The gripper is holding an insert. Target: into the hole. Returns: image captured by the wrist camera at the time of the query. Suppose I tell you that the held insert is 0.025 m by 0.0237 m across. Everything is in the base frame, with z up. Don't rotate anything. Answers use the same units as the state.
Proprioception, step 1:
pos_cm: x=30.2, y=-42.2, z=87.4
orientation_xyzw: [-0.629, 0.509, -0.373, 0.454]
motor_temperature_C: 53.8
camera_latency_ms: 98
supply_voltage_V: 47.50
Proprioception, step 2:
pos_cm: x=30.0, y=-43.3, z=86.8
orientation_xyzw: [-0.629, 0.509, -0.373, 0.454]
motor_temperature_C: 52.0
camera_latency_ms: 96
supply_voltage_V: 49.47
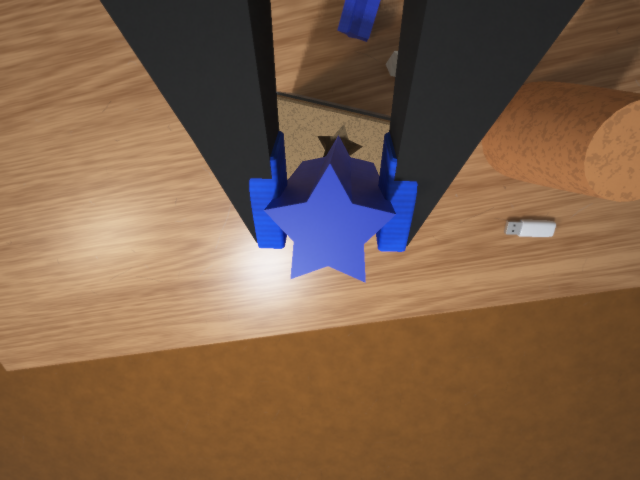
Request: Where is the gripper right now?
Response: x=30.0, y=-43.3, z=86.8
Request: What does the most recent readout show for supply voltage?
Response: 49.47 V
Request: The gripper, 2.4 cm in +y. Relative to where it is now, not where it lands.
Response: x=0.0, y=2.4, z=0.0
